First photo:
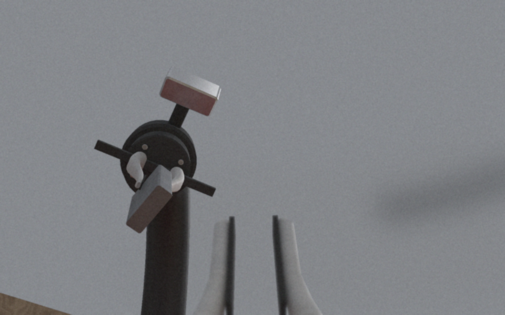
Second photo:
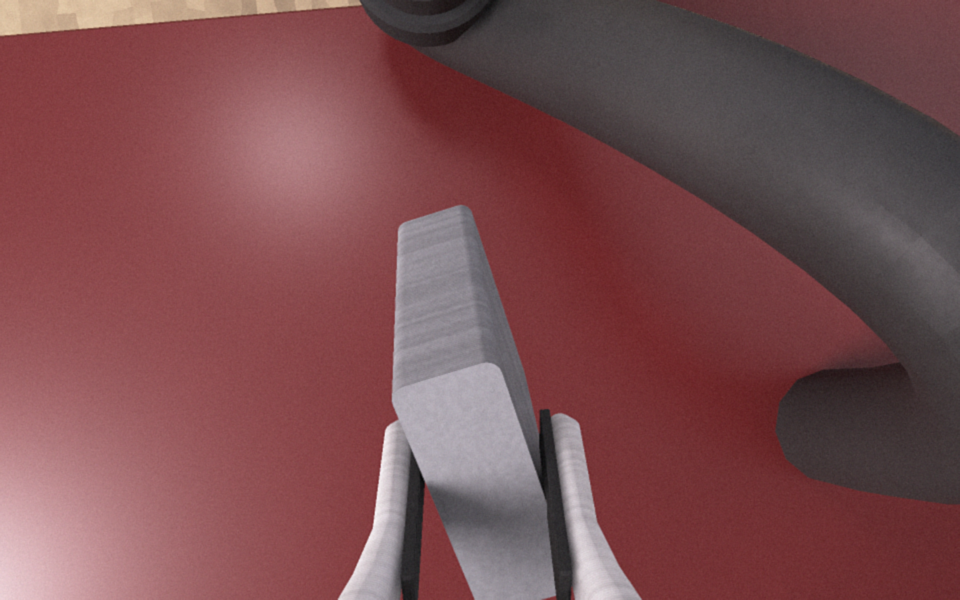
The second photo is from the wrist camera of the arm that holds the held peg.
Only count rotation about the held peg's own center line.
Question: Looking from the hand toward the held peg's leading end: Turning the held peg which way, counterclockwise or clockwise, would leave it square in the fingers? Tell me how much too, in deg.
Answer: Clockwise, 16 degrees

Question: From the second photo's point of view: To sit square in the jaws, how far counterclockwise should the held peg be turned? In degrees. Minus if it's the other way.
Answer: -16

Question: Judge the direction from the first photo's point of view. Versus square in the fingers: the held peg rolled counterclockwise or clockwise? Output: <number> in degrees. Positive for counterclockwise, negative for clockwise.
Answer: -16

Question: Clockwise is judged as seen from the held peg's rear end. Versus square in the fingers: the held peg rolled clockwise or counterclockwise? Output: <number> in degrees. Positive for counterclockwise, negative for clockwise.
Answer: 16
